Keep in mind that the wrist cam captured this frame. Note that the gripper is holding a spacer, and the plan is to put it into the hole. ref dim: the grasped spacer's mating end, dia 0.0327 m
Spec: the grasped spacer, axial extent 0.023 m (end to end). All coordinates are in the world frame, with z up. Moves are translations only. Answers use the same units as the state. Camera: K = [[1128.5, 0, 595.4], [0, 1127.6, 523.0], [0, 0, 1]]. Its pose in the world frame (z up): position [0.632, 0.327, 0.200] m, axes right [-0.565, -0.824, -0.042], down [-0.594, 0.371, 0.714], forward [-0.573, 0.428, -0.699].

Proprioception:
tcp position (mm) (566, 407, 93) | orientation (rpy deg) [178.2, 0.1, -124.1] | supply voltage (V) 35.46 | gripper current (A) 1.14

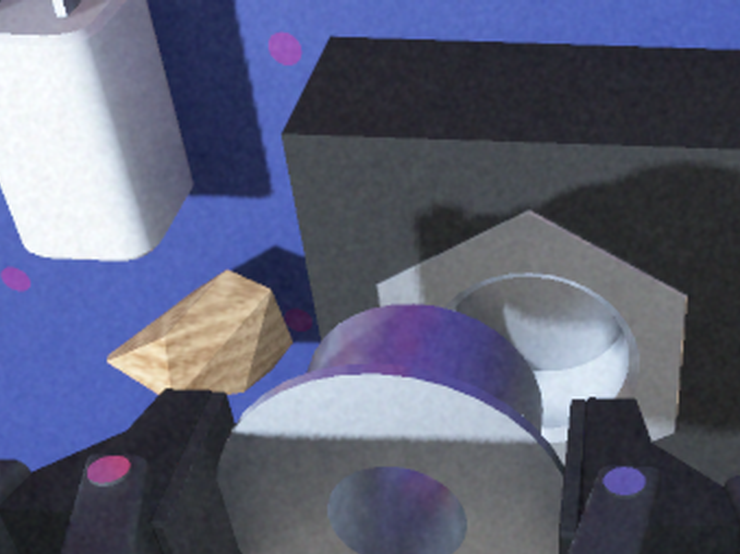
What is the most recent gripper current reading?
1.14 A
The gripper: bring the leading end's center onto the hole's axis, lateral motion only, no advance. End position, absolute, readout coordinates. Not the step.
(539, 412, 93)
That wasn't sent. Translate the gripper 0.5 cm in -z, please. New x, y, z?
(566, 407, 88)
